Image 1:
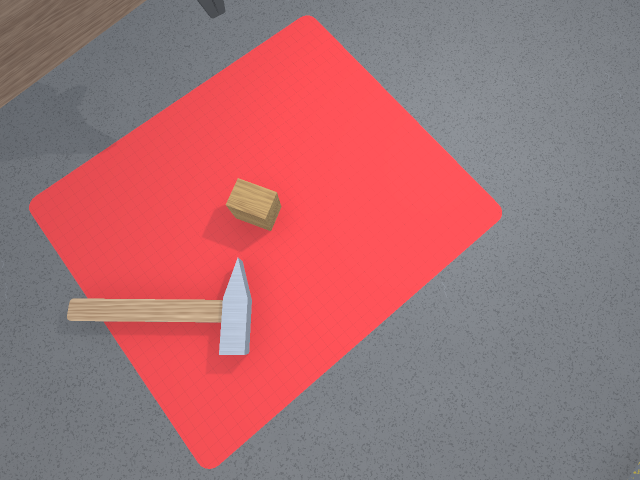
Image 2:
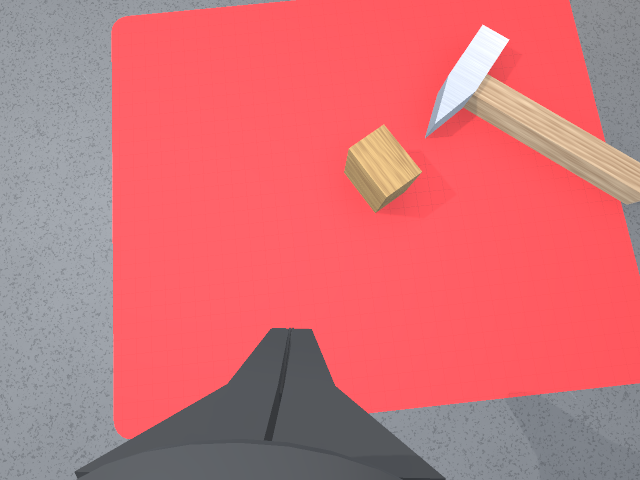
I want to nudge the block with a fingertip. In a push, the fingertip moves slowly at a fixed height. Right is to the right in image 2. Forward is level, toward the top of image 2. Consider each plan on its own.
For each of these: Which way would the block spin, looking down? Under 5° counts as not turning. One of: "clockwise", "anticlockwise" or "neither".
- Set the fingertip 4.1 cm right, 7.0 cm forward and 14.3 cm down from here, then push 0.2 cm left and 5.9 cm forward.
clockwise
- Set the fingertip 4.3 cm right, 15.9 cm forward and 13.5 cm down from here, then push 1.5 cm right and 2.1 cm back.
clockwise
